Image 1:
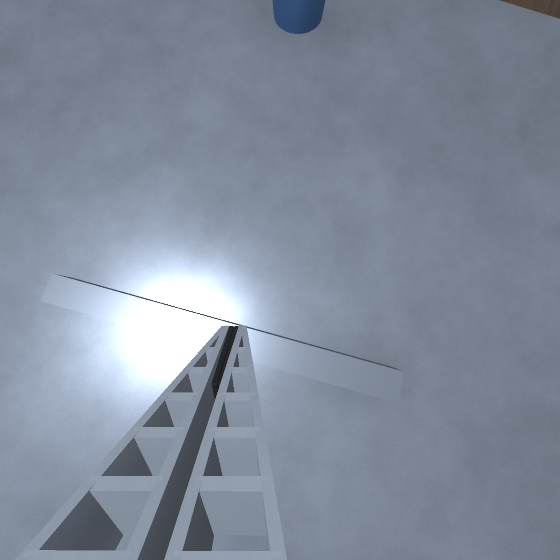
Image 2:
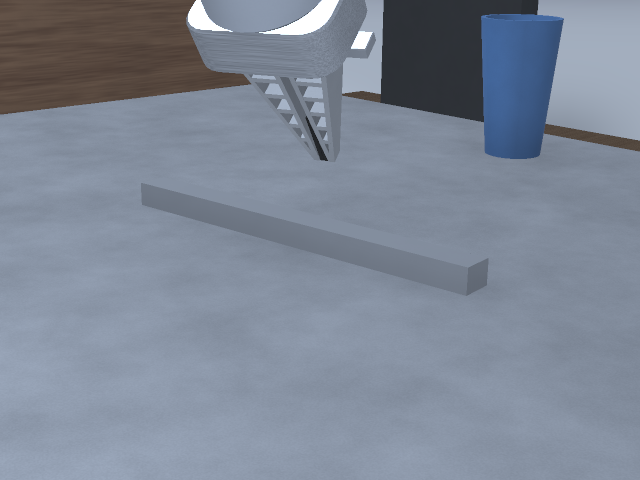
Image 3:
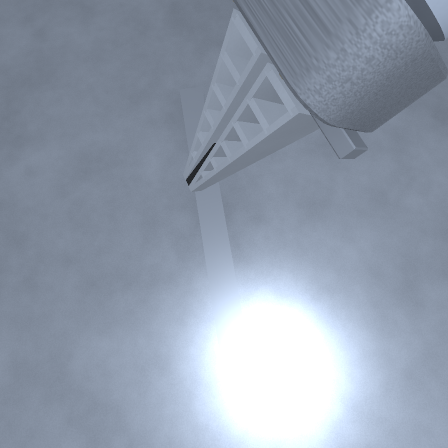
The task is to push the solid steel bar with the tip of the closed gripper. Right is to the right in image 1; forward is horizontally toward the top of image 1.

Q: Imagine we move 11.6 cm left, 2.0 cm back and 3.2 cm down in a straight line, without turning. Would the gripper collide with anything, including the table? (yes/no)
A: no
